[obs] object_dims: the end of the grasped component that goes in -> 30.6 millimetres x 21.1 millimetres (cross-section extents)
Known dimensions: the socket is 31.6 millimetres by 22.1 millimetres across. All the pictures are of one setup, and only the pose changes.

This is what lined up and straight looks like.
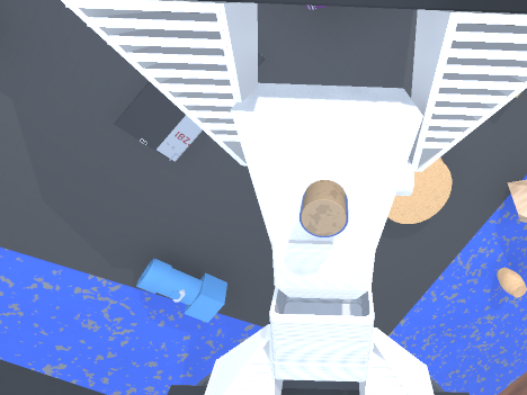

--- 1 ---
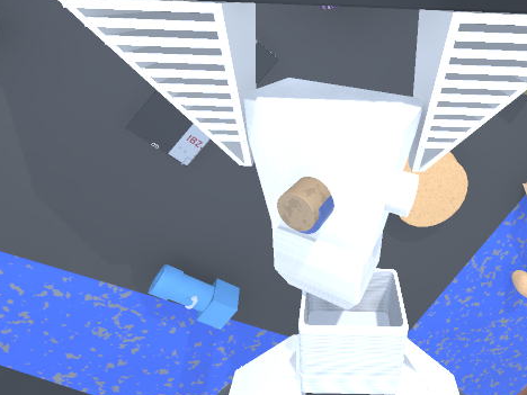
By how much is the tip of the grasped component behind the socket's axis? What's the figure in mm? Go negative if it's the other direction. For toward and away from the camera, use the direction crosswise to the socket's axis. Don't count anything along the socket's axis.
4.2

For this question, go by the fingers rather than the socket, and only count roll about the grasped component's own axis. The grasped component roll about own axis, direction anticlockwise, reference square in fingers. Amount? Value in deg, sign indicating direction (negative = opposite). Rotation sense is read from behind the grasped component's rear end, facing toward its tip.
-25

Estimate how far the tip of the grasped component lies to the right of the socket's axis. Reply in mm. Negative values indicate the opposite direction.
-8.7
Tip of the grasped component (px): (327, 278)

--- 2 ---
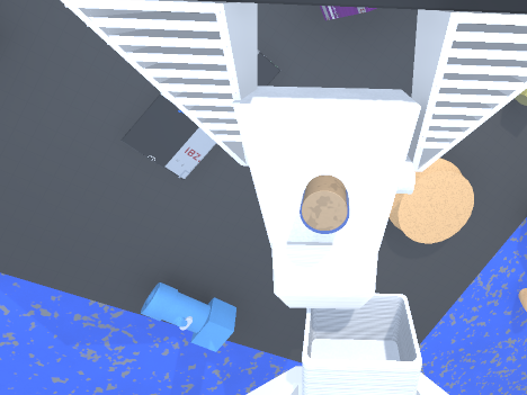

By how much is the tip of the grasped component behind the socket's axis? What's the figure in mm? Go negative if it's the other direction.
8.8

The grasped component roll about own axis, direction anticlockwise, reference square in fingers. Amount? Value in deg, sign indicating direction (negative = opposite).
0

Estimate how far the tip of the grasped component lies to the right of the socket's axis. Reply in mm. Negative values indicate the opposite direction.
-11.9
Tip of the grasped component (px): (325, 288)

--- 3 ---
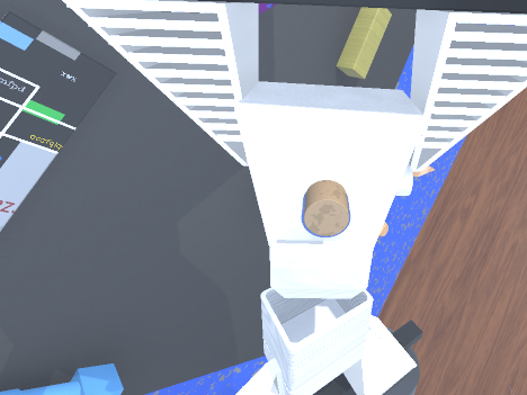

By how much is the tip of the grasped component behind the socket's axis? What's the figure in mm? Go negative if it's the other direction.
-0.1

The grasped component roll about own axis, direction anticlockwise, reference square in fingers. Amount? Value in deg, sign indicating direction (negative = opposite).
3

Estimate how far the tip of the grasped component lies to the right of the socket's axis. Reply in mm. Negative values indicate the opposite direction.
0.0
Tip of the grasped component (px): (318, 278)

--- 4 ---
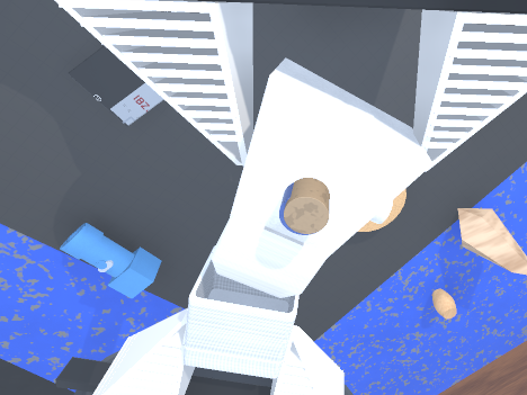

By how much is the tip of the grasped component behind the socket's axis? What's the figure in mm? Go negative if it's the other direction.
0.0

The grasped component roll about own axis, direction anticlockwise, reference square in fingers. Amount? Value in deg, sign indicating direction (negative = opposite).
0

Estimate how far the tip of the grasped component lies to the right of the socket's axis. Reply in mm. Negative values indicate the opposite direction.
0.4
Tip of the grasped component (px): (255, 267)
